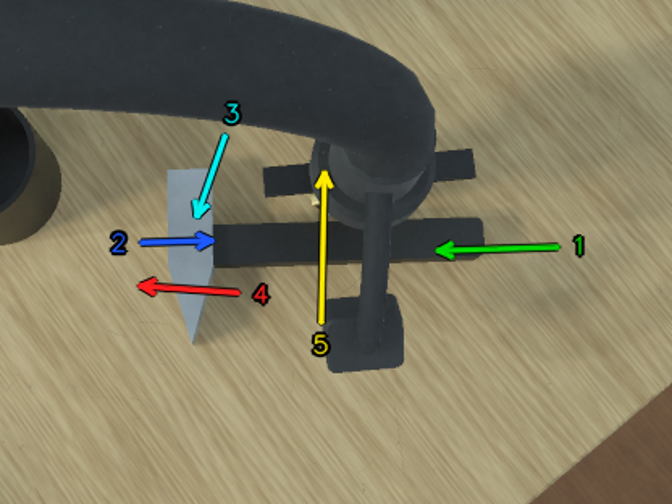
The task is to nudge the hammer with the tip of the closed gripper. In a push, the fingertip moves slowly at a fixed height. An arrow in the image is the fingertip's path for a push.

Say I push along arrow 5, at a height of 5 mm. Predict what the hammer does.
It slides, and turns counterclockwise by about 45° (seen from above).
